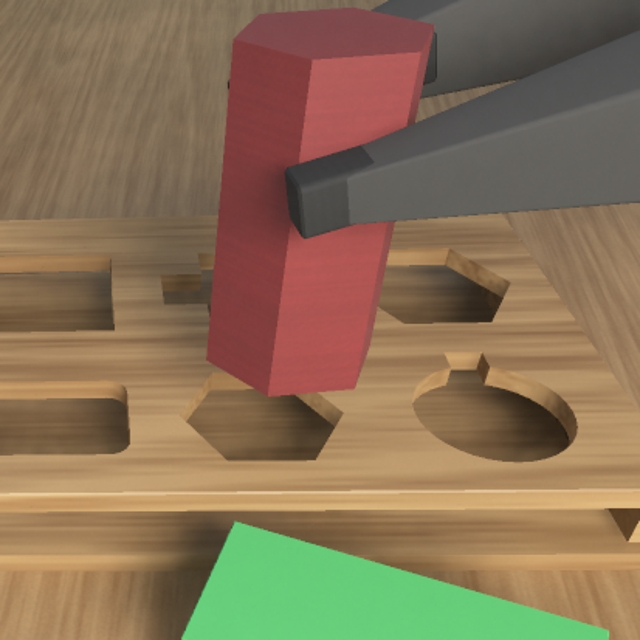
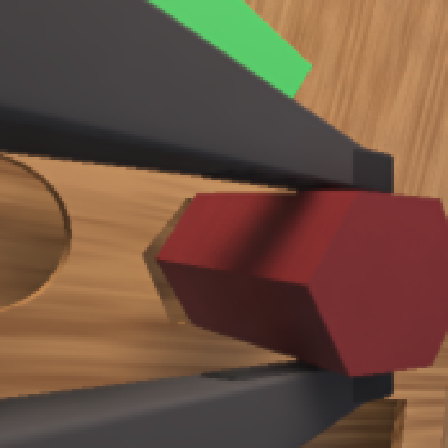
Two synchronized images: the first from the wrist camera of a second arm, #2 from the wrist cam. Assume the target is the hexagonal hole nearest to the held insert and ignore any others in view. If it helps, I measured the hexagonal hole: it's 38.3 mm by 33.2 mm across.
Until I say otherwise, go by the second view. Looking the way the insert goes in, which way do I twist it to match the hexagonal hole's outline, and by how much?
Clockwise, 7°
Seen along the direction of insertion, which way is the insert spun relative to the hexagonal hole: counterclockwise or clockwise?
It's spun counterclockwise.
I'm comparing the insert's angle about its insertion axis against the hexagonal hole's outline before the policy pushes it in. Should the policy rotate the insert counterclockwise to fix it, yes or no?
No.
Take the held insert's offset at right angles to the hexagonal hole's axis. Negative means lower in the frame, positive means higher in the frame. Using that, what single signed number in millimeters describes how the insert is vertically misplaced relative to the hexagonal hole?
+1.3 mm
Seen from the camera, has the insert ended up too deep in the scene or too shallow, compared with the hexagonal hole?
Too shallow
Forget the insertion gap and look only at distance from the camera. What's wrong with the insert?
Too close to the camera.
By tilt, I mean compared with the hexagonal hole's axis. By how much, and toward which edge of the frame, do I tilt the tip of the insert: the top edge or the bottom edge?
4° toward the bottom edge
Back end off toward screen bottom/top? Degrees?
Toward screen bottom, 4°
